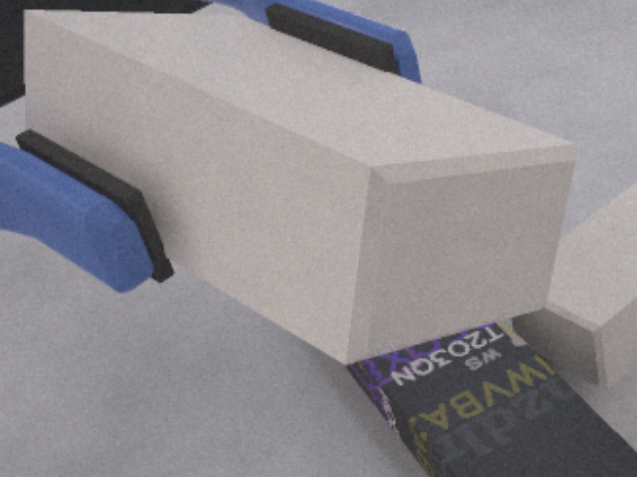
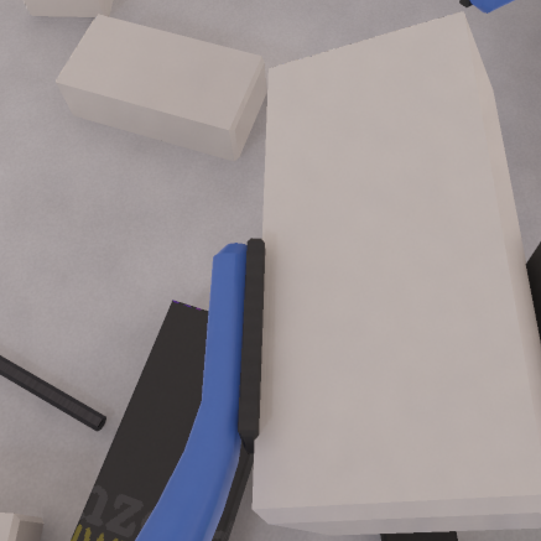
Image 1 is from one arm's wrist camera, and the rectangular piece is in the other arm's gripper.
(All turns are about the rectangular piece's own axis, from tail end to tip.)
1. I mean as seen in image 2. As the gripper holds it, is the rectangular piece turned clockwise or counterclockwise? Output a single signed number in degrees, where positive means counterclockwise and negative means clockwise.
24
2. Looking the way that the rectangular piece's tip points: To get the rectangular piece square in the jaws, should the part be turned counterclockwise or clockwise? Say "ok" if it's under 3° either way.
Clockwise
